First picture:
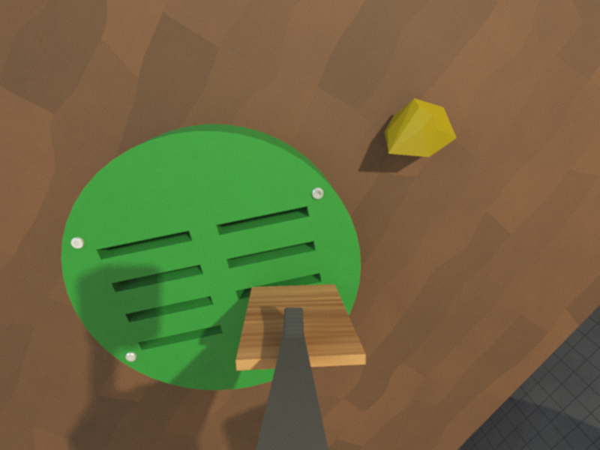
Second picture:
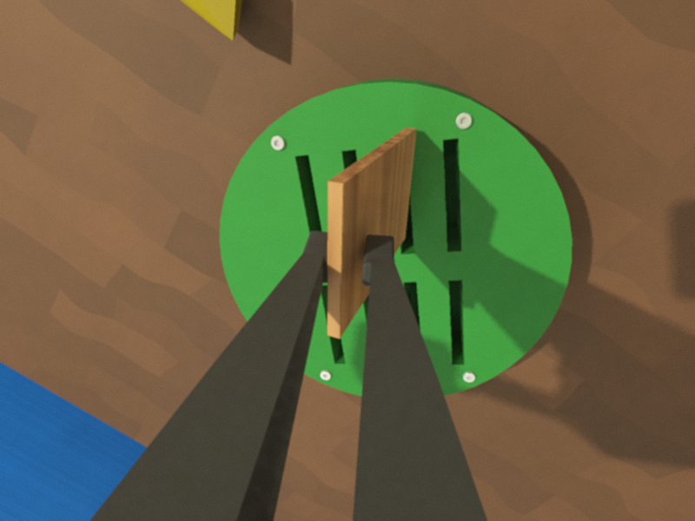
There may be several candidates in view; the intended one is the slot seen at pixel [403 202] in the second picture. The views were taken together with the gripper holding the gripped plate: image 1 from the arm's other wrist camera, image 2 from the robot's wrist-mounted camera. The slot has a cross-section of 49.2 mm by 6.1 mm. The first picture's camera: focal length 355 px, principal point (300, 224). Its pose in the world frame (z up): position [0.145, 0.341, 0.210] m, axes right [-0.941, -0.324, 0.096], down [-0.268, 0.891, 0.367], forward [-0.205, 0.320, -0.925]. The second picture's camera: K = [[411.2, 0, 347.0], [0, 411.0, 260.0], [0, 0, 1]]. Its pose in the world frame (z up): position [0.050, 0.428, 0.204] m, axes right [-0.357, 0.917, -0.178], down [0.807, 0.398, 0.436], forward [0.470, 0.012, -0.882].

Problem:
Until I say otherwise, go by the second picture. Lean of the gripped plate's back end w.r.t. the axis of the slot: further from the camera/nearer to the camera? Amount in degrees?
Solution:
further, 3 degrees
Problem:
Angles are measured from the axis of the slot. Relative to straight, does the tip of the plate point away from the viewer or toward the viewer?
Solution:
toward
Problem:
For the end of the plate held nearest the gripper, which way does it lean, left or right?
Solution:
left
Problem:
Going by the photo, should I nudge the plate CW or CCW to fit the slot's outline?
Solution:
Nudge it 10° CCW.
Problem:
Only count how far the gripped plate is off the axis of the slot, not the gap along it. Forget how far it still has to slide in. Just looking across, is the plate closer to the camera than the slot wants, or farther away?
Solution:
closer
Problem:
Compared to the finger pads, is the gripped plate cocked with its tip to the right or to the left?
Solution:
right
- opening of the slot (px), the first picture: (278, 286)
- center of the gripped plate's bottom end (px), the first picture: (293, 289)
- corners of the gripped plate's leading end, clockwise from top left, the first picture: (251, 287), (334, 284), (334, 290), (252, 293)
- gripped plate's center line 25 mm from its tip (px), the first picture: (295, 306)
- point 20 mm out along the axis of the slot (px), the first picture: (280, 306)
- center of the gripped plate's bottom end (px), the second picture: (405, 186)
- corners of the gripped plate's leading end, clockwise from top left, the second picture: (406, 127), (416, 128), (405, 238), (396, 236)
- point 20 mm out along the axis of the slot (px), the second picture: (400, 218)
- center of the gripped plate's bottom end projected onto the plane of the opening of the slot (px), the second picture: (406, 184)
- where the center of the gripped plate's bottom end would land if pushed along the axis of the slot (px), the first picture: (293, 286)
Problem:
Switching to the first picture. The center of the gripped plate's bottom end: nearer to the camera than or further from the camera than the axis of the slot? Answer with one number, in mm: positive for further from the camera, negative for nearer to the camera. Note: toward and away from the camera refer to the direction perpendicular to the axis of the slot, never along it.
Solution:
1.0
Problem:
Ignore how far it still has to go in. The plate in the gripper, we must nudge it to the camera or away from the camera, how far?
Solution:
To the camera, 1.0 mm.
